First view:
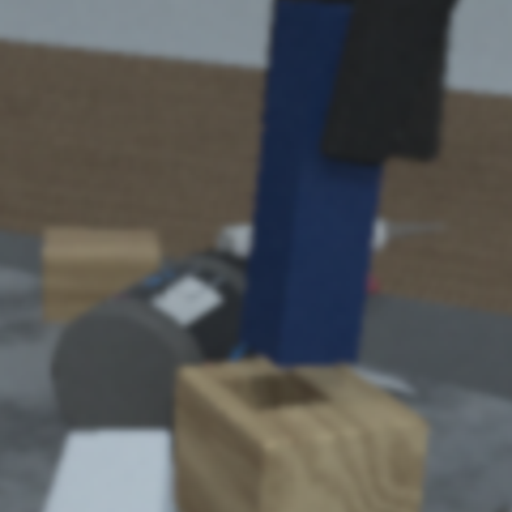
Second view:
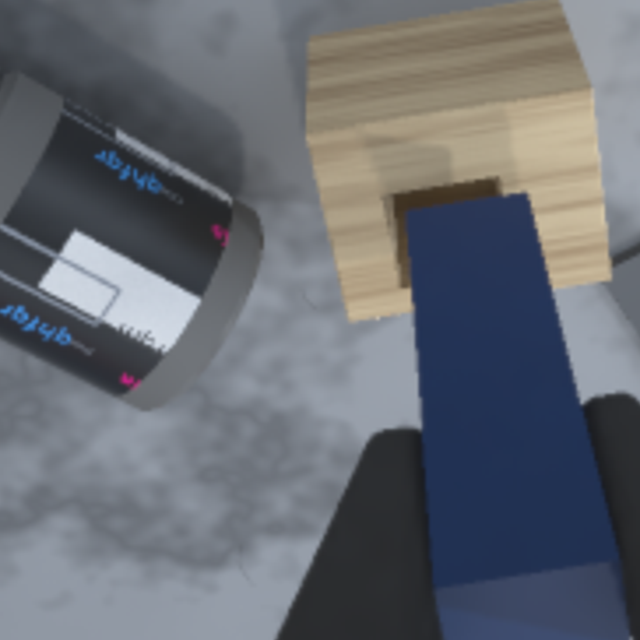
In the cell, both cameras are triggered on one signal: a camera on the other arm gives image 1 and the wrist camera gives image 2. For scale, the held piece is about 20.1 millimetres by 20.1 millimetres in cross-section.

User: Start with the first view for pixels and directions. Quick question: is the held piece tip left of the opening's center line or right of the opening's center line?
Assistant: Right
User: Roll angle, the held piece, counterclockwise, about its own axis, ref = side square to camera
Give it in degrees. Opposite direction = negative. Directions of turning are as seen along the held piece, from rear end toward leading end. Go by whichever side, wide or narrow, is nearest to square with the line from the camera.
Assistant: 29
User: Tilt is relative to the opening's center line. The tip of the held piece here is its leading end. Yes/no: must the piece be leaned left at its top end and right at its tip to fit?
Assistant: yes
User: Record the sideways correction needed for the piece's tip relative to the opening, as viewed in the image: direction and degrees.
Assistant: Right, 3°
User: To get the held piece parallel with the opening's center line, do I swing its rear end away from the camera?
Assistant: No
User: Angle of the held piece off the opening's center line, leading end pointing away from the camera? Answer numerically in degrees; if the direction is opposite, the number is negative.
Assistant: -2
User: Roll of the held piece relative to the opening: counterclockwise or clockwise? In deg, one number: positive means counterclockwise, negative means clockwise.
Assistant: 0
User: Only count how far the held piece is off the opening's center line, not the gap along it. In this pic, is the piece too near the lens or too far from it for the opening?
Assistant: Too near
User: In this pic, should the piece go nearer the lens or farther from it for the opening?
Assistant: Farther
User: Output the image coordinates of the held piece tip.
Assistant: (297, 352)
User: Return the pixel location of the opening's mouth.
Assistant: (275, 390)
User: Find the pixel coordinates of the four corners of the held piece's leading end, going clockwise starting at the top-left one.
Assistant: (238, 339), (315, 336), (357, 364), (277, 368)
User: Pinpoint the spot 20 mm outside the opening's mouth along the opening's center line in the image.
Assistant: (279, 308)
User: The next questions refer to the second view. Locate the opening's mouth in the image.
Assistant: (448, 233)
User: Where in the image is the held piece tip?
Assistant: (474, 252)
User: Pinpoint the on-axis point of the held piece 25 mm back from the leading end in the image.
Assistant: (490, 346)
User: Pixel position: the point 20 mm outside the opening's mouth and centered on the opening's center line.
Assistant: (459, 308)
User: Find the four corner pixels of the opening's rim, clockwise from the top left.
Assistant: (381, 195), (499, 176), (513, 270), (400, 289)
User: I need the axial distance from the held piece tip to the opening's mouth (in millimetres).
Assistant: 10.4
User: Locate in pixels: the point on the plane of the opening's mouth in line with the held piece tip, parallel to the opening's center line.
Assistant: (468, 215)
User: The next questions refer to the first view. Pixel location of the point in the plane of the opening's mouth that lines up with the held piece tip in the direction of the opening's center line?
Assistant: (294, 394)
